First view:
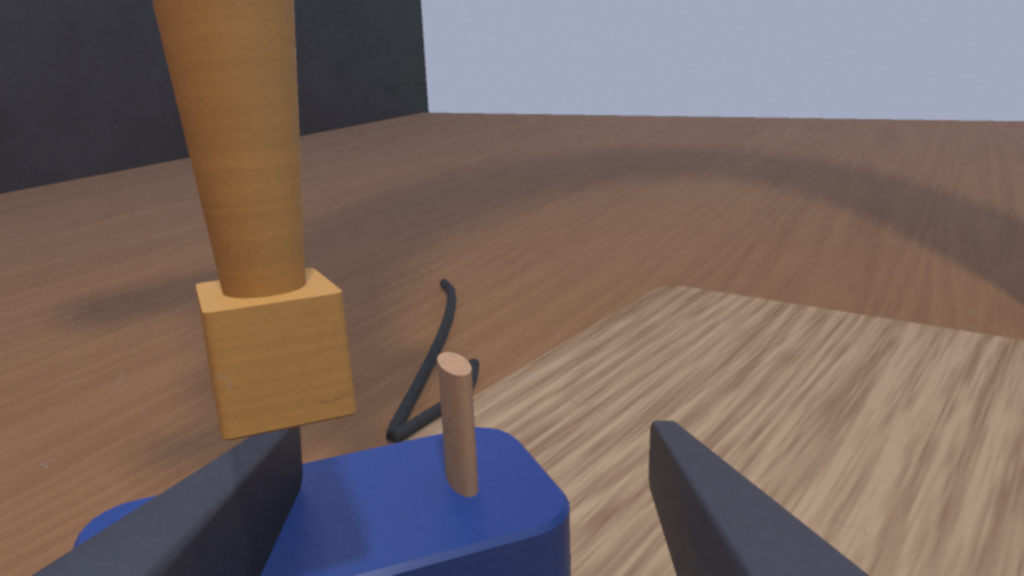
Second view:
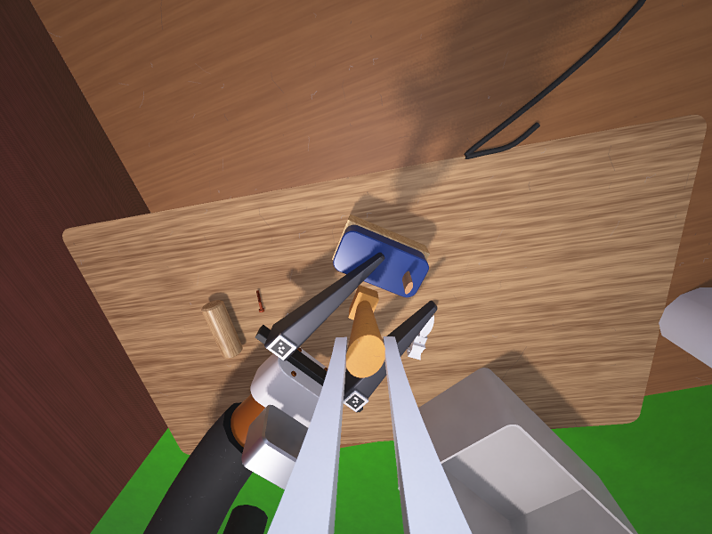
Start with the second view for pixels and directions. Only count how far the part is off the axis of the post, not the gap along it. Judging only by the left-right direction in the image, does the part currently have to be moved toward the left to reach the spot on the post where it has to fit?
No

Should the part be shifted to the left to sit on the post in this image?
No

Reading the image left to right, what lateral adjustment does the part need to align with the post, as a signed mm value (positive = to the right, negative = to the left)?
+34.9 mm

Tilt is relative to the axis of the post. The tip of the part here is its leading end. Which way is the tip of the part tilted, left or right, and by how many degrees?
Left, 3 degrees

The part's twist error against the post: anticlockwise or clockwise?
The twist error is anticlockwise.

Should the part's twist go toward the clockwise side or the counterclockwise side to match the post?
clockwise

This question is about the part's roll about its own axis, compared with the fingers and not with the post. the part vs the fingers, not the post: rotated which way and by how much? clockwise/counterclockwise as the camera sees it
clockwise, 22°

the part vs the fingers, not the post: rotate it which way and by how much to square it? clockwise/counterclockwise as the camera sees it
counterclockwise, 22°

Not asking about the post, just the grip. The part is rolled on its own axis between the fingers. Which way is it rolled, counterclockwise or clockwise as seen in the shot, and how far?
Clockwise, 22°

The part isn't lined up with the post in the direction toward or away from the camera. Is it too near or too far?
Too far

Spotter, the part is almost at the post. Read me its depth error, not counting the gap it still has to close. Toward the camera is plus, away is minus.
-3.5 mm

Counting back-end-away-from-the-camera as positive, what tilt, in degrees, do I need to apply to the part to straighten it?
6 degrees

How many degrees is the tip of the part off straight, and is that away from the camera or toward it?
6°, away from the camera

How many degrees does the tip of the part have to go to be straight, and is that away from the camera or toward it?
6°, toward the camera
